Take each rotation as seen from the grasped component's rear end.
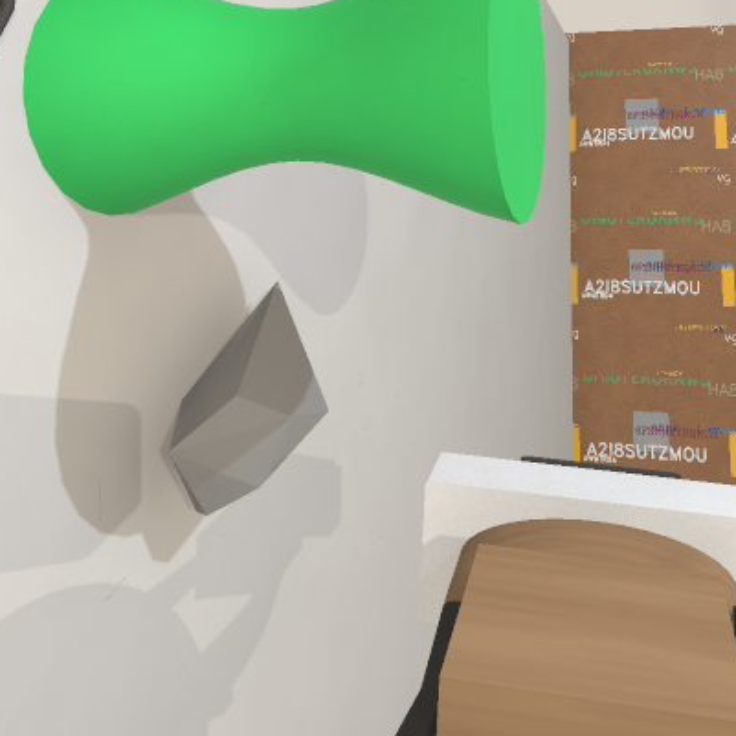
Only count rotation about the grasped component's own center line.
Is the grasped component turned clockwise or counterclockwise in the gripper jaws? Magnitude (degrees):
clockwise, 5°
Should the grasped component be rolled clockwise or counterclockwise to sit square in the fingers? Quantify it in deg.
counterclockwise, 5°
